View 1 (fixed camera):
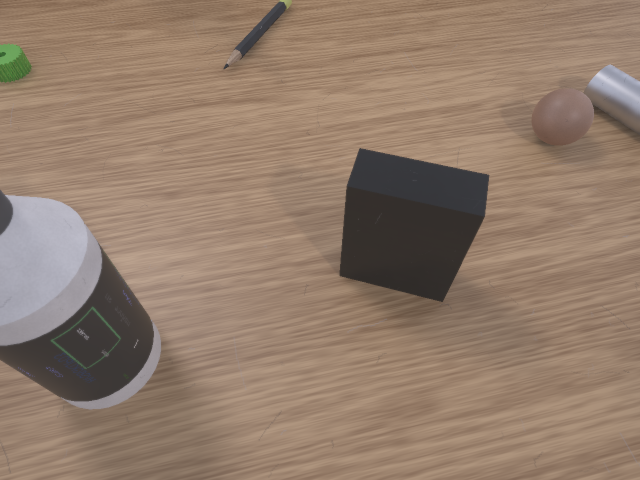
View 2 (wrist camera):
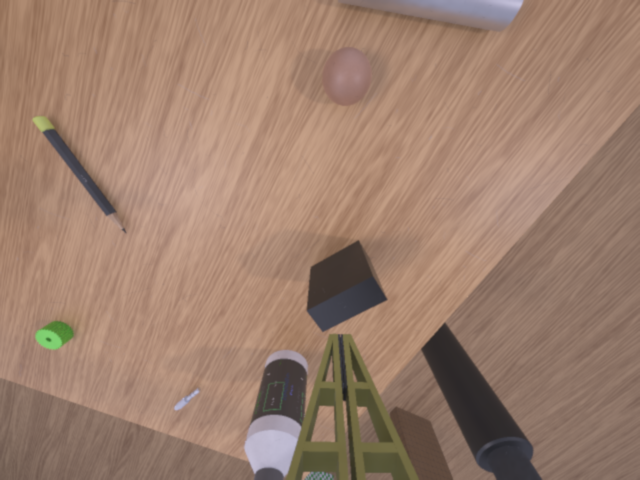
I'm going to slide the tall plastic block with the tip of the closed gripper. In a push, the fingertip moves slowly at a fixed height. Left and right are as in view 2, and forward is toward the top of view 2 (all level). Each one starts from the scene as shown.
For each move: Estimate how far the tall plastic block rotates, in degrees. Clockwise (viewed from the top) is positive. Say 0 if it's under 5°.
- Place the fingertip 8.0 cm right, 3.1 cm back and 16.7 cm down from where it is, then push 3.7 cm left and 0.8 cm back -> 0
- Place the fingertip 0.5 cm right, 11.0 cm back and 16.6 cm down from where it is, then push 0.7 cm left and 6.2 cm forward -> 33
